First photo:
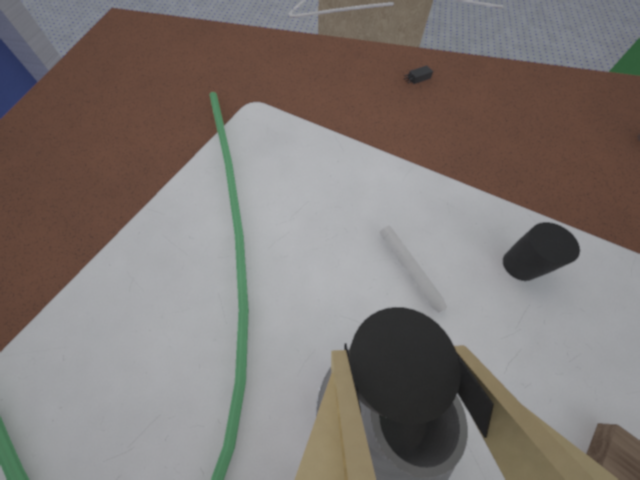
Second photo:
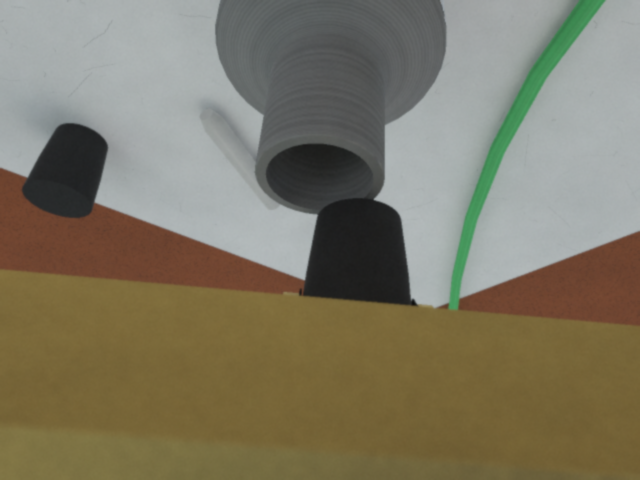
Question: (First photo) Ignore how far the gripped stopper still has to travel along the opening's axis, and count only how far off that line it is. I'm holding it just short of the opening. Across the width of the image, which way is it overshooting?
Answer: To the left.
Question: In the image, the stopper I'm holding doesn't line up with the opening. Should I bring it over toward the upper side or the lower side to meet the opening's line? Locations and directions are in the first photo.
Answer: lower
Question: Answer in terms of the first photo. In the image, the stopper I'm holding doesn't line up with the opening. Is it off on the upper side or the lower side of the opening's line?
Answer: upper
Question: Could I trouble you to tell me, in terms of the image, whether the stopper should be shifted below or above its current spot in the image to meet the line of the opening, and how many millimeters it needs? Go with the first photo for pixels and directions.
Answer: Below, 15 mm
